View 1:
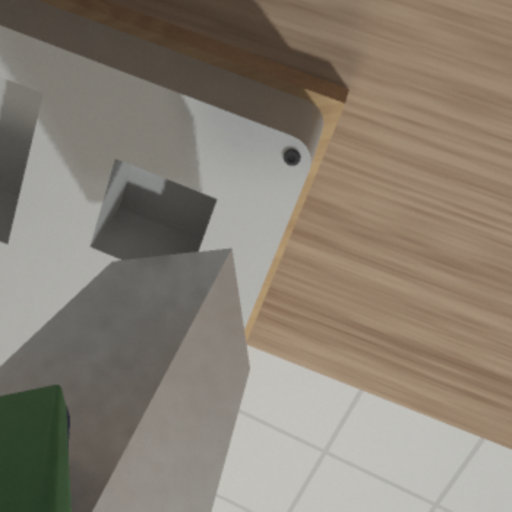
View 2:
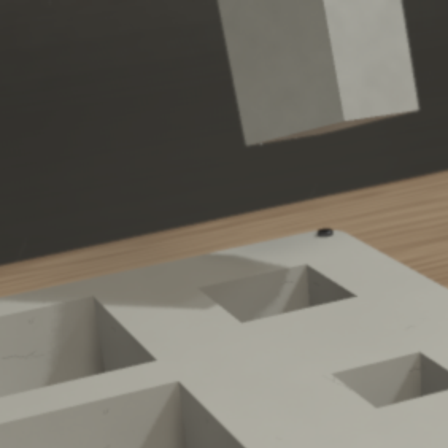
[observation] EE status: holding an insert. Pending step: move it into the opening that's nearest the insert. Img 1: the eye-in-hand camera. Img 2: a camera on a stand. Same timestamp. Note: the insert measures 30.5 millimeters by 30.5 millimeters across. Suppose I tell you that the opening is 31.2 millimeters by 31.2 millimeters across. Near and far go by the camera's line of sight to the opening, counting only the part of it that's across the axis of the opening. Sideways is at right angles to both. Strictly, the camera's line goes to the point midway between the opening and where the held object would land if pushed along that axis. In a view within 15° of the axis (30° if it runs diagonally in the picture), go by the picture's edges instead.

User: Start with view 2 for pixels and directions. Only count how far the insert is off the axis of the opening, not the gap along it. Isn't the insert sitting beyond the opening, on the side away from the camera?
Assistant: Yes
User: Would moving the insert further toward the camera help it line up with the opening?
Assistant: Yes
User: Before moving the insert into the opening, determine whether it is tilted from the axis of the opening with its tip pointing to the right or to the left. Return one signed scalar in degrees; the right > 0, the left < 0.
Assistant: 6.7
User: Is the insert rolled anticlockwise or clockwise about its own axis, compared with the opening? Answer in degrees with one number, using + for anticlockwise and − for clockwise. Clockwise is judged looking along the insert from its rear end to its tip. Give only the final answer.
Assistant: 29.1
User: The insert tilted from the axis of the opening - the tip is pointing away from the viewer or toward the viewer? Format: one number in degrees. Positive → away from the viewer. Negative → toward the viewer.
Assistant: -15.2
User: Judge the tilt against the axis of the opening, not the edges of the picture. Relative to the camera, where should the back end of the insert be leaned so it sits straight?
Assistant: Toward the camera
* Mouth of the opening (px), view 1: (151, 223)
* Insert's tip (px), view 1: (180, 314)
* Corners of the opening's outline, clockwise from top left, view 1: (115, 158), (217, 199), (186, 286), (89, 247)
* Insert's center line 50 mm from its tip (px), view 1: (135, 390)
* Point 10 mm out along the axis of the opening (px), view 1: (141, 239)
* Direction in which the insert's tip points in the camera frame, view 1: [0.21, -0.12, 0.97]
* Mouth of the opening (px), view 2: (275, 292)
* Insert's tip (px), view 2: (332, 127)
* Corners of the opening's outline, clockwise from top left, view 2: (197, 287), (306, 263), (358, 296), (241, 323)
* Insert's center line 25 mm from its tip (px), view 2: (313, 19)
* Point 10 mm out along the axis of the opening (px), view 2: (272, 253)
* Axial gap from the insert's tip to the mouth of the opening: 37.3 mm
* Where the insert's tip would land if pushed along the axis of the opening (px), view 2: (341, 275)
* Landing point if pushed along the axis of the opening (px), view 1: (214, 244)
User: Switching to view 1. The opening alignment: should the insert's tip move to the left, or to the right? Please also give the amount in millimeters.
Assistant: Left, 18.6 mm
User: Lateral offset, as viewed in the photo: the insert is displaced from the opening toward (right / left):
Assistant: Right
